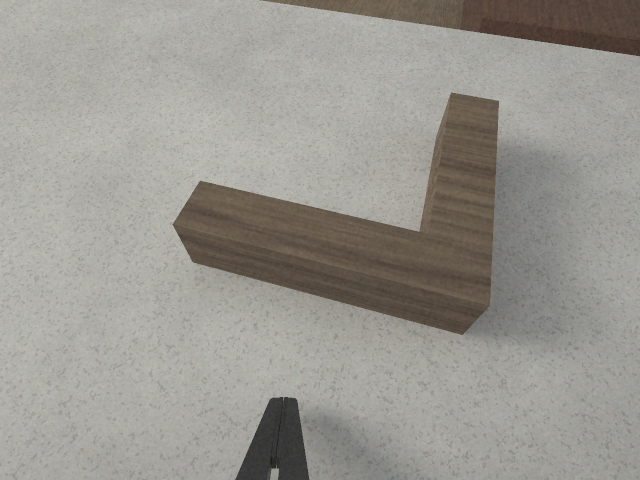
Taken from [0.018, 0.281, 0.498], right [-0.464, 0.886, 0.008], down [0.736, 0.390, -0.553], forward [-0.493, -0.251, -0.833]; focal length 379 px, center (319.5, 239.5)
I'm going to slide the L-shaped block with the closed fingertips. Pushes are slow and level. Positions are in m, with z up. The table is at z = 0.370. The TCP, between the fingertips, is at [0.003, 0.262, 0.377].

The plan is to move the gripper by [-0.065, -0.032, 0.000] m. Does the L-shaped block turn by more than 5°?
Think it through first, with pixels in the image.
The push goes from [283, 402] to [298, 210].
In the image, it goes mostly up.
The center of mass is at [389, 220]. Projected to the push's height, it's at [387, 229].
The push's line passes left of the center of mass.
Pushing up, left of the center of mass, turns it clockwise.
Answer: Yes.
